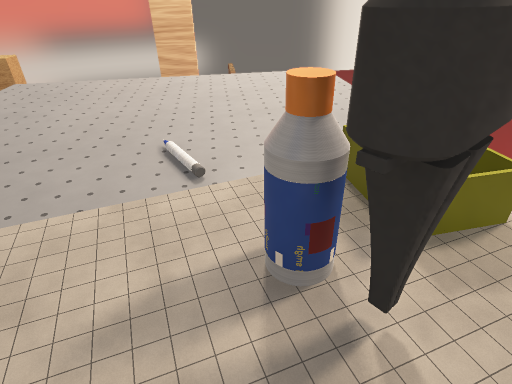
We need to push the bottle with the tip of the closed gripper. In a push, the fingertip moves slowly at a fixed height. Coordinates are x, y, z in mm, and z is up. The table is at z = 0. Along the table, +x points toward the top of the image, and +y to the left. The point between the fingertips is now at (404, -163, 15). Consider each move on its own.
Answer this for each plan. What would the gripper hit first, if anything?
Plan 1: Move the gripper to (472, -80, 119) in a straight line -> The bottle
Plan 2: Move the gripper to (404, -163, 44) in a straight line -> Nothing
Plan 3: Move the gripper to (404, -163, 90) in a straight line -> Nothing
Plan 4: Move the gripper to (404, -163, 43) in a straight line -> Nothing
